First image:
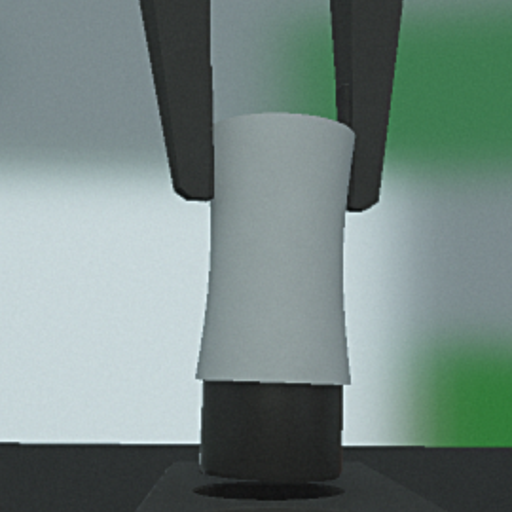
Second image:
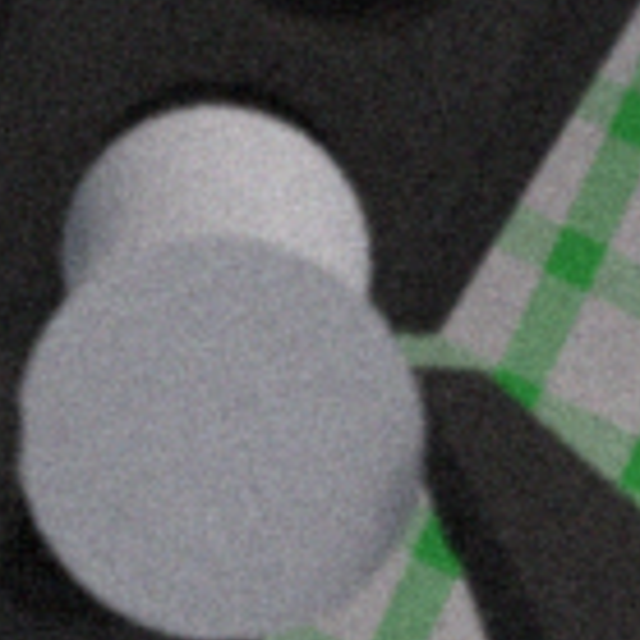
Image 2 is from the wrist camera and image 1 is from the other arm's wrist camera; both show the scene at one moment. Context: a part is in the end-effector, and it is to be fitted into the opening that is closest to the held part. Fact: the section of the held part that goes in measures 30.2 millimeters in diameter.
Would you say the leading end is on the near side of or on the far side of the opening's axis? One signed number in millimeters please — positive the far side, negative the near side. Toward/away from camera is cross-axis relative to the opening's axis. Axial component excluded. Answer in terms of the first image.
-0.1
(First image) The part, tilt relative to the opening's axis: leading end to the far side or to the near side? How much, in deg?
0°
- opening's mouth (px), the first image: (268, 490)
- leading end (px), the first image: (270, 473)
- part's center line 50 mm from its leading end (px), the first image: (276, 241)
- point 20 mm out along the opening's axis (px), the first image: (267, 394)
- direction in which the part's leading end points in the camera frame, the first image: [-0.04, 0.99, -0.14]
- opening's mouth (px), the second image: (216, 211)
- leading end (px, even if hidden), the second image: (214, 216)
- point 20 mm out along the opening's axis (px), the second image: (223, 259)
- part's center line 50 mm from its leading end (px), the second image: (217, 347)
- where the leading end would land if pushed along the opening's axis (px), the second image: (213, 209)
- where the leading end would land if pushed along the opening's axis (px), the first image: (270, 490)
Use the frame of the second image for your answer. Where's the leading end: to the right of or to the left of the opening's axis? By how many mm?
left, 0.3 mm
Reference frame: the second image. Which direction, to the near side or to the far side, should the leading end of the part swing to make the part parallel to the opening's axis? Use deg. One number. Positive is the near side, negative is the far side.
+1
